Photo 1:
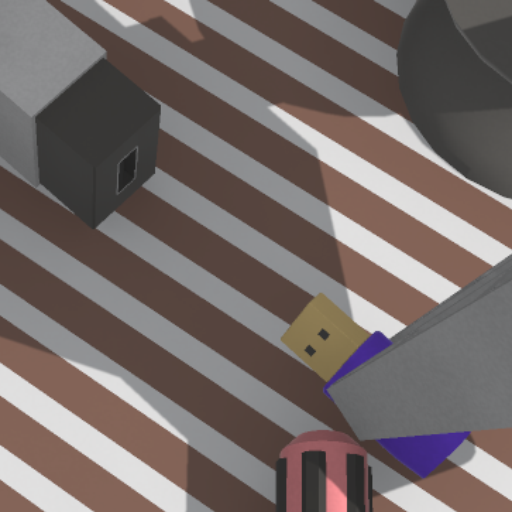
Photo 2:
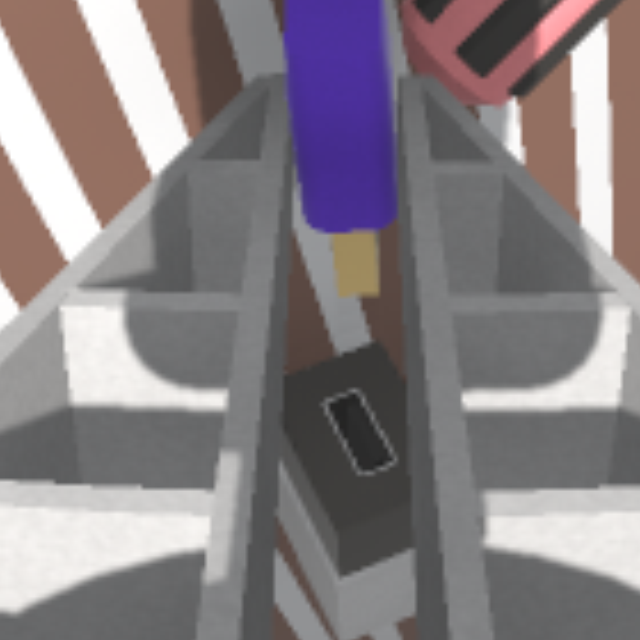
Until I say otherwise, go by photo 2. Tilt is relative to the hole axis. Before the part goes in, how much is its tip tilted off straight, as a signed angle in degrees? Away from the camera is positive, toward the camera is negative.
-5°

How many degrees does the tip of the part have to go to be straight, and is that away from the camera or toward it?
5°, away from the camera

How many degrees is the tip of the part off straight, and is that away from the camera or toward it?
5°, toward the camera

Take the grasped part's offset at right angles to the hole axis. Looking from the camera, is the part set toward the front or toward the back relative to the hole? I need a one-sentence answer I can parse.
It is set toward the front.

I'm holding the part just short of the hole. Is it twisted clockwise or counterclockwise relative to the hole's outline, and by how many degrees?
Clockwise, 24 degrees.

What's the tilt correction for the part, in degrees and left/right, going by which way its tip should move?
3° left

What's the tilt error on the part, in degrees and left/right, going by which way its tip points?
3° right
